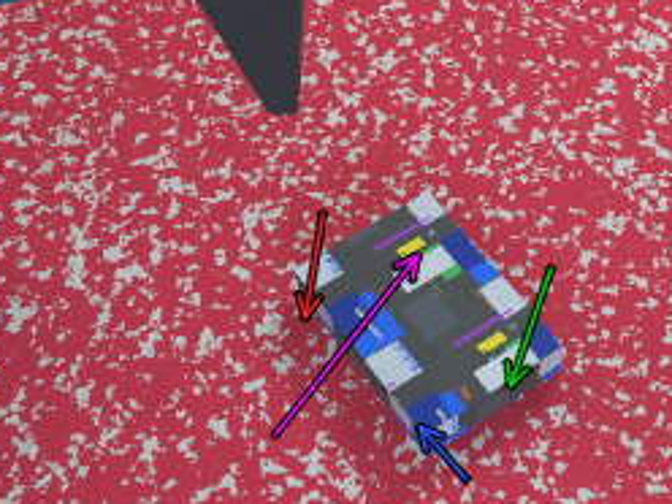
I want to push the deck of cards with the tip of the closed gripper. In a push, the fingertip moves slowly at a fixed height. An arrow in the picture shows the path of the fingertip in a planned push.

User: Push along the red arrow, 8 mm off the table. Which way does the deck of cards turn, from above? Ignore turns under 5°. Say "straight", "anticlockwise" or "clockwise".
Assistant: anticlockwise
